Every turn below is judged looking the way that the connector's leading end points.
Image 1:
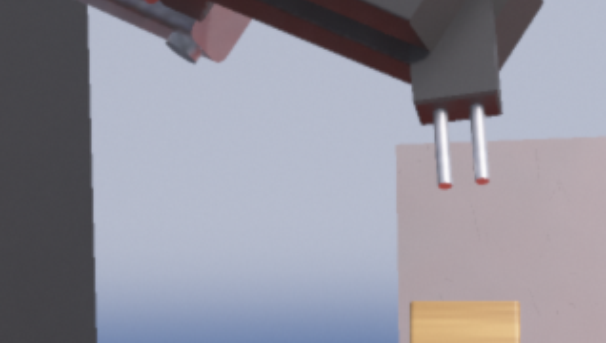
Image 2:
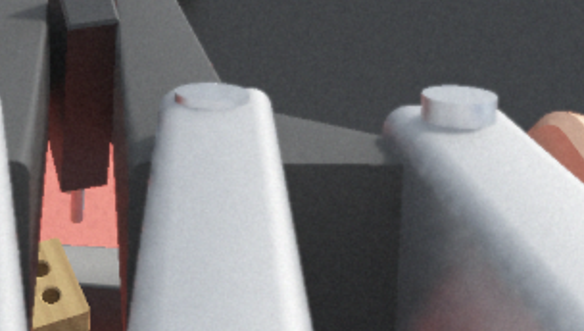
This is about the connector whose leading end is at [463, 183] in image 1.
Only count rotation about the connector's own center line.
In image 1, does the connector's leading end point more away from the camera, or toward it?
toward

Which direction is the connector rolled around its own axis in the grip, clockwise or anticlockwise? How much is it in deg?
anticlockwise, 12°
